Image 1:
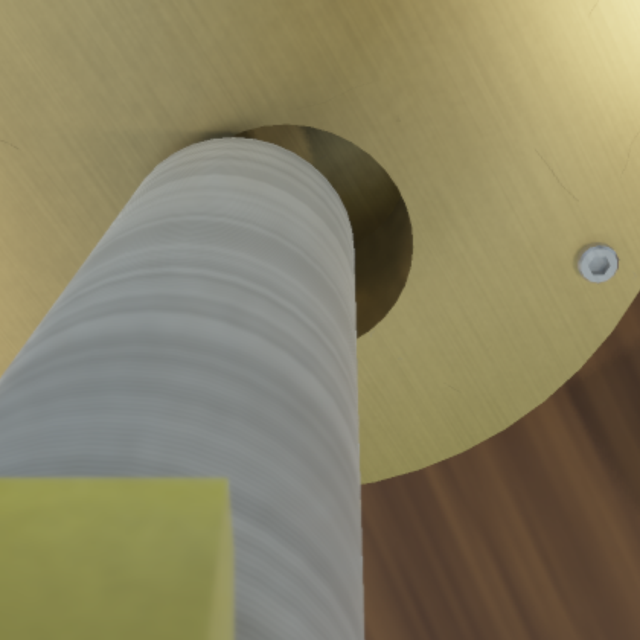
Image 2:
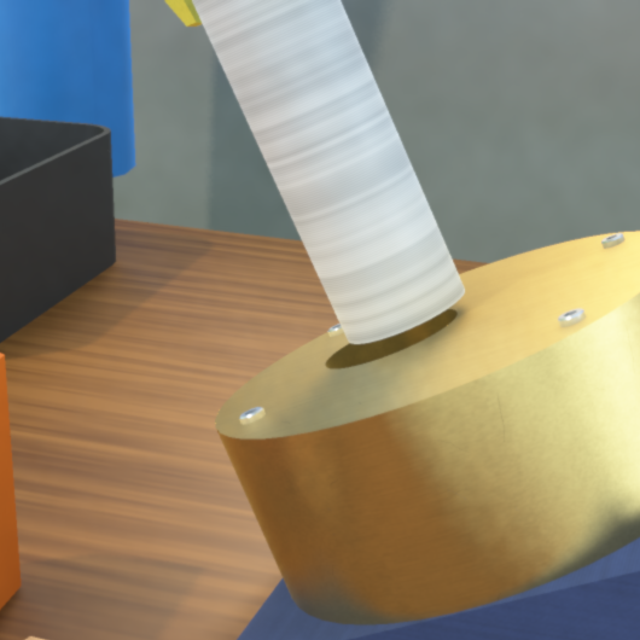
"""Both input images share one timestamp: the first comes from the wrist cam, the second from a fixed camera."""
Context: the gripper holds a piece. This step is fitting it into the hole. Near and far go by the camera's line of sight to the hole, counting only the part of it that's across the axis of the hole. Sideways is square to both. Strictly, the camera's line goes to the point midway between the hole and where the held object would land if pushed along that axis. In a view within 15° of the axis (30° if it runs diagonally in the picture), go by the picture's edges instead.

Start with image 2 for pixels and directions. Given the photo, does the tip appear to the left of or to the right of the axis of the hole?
Right
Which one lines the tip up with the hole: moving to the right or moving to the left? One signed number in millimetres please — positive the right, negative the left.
-5
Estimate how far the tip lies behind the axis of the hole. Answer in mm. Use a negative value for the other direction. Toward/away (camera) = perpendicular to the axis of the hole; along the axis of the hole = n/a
4
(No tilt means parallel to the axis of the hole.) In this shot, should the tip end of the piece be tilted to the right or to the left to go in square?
It should be tilted to the left.
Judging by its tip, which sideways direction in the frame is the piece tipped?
Right
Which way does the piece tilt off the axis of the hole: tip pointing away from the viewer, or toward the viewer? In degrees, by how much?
1.6 degrees away
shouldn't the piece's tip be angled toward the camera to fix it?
yes
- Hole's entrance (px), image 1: (291, 245)
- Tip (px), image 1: (240, 249)
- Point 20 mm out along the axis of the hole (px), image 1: (274, 304)
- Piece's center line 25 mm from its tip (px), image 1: (216, 329)
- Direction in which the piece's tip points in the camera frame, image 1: [-0.05, -0.39, 0.92]
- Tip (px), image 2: (406, 314)
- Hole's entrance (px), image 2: (391, 338)
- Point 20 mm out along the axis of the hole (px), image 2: (359, 261)
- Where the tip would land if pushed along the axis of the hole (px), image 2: (411, 326)
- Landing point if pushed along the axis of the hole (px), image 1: (243, 241)
